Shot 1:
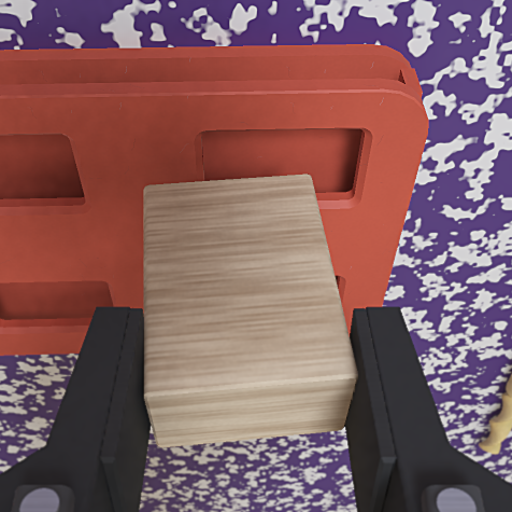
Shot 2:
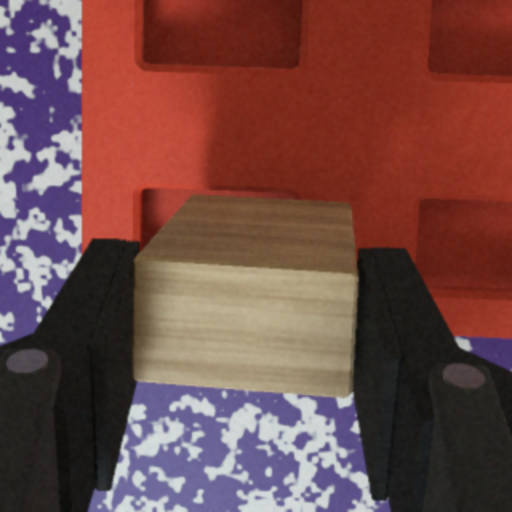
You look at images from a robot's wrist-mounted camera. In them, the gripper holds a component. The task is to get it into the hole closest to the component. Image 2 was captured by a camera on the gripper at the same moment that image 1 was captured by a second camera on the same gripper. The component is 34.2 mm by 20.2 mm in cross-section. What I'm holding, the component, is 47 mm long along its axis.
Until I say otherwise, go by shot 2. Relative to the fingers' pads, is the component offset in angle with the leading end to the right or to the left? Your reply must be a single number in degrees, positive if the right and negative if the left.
+6

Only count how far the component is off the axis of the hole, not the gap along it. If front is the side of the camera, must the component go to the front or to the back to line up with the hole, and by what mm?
To the back, 3.4 mm.

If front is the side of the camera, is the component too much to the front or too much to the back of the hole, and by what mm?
Too much to the front, 3.4 mm.

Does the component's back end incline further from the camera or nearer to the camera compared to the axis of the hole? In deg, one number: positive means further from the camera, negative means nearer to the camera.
0

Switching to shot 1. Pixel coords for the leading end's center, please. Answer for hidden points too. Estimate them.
[229, 212]

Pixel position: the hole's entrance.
[281, 172]

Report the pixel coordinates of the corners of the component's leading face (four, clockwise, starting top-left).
[145, 185], [309, 174], [302, 236], [156, 247]

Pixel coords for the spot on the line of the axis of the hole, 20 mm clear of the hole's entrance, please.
[288, 238]

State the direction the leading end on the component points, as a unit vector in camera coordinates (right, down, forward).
[-0.10, -0.77, 0.63]

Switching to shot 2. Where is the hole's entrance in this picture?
[215, 237]

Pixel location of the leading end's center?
[267, 244]

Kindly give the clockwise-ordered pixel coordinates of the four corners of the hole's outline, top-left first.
[139, 188], [295, 194], [291, 285], [138, 278]

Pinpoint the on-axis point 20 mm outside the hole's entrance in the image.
[207, 264]

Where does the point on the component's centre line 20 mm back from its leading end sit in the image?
[258, 273]

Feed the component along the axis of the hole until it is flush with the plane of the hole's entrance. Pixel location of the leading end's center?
[268, 231]

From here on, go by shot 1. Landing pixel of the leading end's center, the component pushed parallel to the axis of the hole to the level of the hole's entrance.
[228, 179]

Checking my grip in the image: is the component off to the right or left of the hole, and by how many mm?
Left, 12.0 mm
